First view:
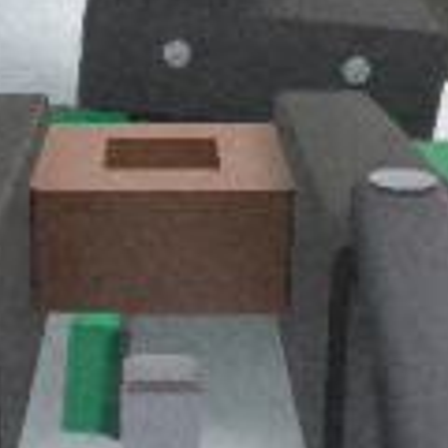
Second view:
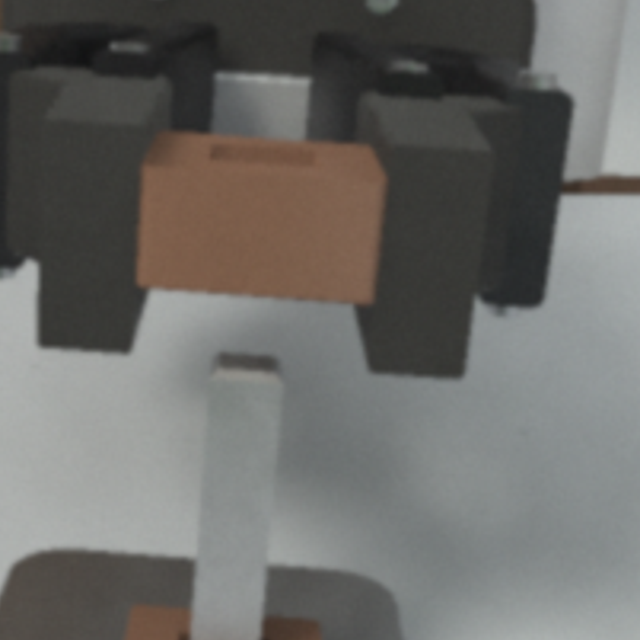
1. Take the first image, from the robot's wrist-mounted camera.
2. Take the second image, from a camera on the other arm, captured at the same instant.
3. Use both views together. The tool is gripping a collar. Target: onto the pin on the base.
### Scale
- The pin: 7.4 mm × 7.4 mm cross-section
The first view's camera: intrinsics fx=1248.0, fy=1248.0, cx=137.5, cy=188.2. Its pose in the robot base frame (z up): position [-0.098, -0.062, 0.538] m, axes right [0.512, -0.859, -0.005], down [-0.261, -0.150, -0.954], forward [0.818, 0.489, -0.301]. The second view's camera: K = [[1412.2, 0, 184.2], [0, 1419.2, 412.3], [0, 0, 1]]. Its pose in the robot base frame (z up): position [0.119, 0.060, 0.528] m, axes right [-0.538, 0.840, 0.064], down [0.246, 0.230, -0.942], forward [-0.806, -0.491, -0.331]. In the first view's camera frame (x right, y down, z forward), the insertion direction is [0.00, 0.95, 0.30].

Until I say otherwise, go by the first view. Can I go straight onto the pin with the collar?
Yes. It's lined up and straight, so slide it straight on.
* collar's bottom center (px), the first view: (161,269)
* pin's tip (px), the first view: (161,367)
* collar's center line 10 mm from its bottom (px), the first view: (161,167)
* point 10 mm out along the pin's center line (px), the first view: (161,271)
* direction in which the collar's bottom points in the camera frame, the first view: [0.00, 0.95, 0.30]
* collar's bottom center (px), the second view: (255,269)
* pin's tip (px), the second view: (247,362)
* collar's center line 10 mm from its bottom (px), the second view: (263,169)
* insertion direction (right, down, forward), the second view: [-0.06, 0.94, 0.33]
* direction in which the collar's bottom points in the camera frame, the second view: [-0.06, 0.94, 0.33]
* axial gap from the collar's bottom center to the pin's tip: 9.9 mm
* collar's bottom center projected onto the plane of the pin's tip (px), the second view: (247,364)
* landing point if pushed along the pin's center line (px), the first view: (161,364)
